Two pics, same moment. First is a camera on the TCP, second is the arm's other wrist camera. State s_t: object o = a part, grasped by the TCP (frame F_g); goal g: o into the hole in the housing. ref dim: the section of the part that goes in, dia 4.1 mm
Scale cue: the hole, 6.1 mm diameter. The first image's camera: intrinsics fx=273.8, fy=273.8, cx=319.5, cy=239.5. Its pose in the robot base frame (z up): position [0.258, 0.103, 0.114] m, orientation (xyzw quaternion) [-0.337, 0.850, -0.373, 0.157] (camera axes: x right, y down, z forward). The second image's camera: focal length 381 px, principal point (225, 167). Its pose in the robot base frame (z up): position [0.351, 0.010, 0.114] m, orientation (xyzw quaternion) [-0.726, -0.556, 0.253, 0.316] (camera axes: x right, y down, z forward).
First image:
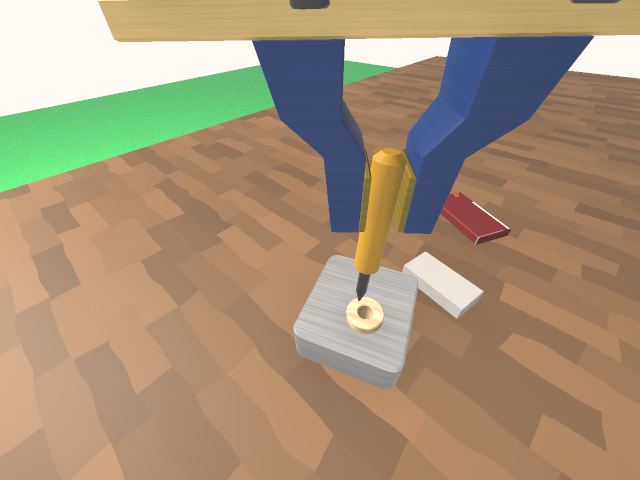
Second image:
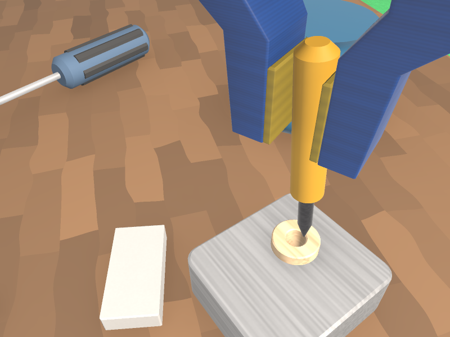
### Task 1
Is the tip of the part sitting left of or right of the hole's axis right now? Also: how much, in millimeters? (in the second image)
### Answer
2.1 mm right

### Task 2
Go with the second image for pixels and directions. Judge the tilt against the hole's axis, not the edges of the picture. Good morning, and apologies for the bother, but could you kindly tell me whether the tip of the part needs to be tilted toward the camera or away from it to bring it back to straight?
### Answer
Toward

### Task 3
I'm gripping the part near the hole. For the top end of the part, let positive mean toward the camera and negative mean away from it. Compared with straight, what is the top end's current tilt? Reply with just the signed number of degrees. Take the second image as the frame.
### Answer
2

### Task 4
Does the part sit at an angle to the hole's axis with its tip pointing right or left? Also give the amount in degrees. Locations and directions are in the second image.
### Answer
4 deg right

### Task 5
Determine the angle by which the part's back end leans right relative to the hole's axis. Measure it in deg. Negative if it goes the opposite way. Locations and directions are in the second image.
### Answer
-4

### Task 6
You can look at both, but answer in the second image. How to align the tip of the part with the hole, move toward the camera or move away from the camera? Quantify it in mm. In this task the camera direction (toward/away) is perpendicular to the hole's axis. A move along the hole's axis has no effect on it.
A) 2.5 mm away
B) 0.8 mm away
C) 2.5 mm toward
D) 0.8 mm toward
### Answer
A

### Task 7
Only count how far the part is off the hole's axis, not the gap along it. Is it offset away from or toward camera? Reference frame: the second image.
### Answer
Toward
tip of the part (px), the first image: (359, 300)
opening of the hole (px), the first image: (365, 311)
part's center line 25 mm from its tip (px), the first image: (369, 252)
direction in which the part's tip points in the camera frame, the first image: [-0.05, 0.78, 0.63]
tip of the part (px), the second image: (303, 235)
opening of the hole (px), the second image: (296, 237)
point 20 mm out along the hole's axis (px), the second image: (304, 191)
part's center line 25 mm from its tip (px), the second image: (308, 173)
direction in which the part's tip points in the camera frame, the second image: [0.10, 0.73, 0.68]
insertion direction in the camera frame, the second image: [0.02, 0.74, 0.67]
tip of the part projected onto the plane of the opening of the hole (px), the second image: (301, 245)
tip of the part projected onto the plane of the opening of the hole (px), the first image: (358, 307)

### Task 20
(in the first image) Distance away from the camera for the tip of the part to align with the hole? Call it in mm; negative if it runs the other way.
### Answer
-1.2

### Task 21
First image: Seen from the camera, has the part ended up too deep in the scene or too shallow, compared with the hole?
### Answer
Too deep
